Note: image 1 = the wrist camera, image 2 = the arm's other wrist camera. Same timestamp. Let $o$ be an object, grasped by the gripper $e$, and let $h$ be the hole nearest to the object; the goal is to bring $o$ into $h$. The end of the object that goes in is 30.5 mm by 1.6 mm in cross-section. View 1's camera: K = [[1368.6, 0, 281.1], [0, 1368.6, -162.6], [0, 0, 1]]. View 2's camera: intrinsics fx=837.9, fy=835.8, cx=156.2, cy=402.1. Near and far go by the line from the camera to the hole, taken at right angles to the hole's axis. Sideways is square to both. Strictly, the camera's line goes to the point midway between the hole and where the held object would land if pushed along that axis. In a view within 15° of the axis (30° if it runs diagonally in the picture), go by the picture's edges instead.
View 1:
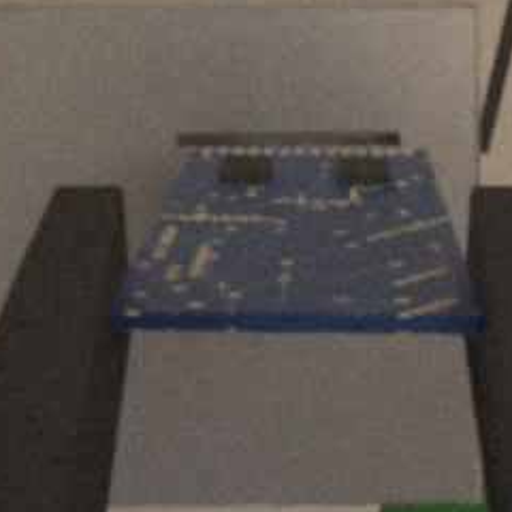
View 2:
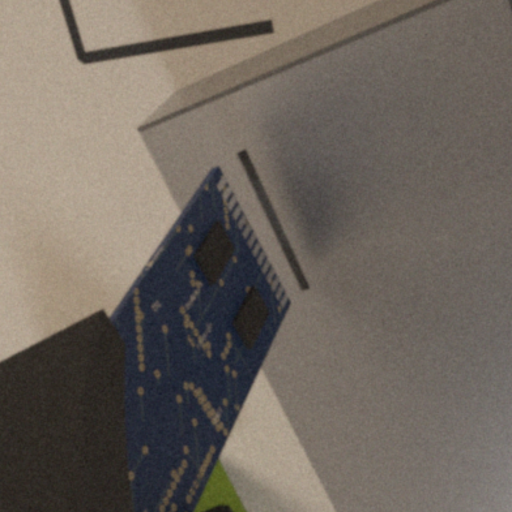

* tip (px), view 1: (309, 154)
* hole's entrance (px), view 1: (289, 140)
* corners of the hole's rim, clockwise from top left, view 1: (177, 133), (400, 132), (400, 146), (177, 147)
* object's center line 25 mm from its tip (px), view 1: (305, 198)
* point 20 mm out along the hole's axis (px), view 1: (294, 170)
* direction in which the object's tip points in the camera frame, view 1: [0.04, 0.03, 1.00]
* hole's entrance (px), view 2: (274, 223)
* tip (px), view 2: (253, 237)
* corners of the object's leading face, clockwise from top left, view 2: (211, 167), (219, 165), (291, 302), (284, 303)
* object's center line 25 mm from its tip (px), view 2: (207, 320)
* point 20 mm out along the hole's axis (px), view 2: (239, 277)
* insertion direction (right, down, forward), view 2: [0.41, -0.62, 0.67]
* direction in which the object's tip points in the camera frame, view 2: [0.38, -0.67, 0.64]
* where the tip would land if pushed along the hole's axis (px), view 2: (270, 213)
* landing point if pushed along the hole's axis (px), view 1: (306, 140)

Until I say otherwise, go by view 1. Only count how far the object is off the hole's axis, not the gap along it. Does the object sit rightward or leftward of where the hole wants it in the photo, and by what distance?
Rightward, 2 mm

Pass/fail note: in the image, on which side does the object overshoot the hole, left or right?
Right

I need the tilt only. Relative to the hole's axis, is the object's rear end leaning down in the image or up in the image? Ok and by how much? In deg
0°

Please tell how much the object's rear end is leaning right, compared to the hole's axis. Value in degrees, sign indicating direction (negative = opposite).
-4

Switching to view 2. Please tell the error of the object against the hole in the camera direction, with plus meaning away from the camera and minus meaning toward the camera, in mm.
-1 mm

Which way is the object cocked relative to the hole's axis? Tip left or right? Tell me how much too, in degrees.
3° left
